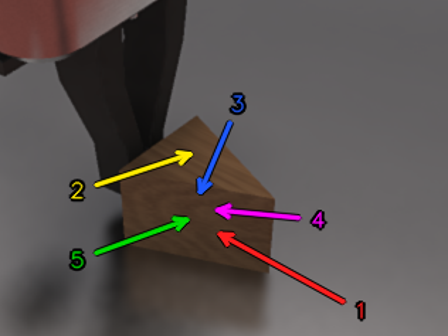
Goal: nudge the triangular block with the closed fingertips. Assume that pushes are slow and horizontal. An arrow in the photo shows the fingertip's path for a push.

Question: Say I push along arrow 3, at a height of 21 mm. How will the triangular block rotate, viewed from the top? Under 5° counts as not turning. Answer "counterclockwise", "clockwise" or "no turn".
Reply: counterclockwise
